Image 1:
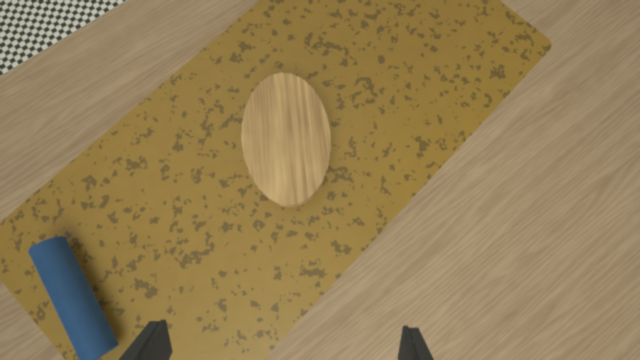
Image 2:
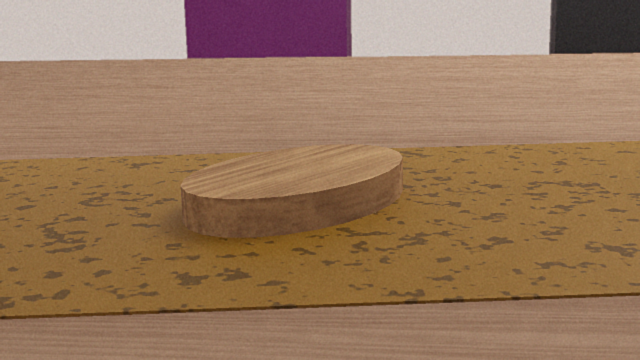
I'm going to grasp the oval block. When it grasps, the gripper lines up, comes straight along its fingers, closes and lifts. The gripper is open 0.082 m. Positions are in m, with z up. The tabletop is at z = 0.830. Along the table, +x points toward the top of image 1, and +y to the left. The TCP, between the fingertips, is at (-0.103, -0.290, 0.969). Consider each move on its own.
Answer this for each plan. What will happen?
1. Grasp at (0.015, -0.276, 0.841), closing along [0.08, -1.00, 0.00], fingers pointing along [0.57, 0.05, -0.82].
It's held firmly, and lifts cleanly.
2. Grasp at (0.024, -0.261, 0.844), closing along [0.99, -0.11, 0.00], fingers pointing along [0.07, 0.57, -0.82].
A finger hits the oval block on the way in.
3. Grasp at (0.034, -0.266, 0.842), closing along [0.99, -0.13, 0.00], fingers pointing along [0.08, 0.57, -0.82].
A finger hits the oval block on the way in.
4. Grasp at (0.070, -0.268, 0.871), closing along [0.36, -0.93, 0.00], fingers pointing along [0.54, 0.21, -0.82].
The fingers miss it, and close on air.
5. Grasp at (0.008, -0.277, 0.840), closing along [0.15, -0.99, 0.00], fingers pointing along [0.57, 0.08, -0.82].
It's held firmly, and lifts cleanly.
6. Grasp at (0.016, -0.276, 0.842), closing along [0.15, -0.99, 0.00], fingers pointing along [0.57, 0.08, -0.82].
It's held firmly, and lifts cleanly.
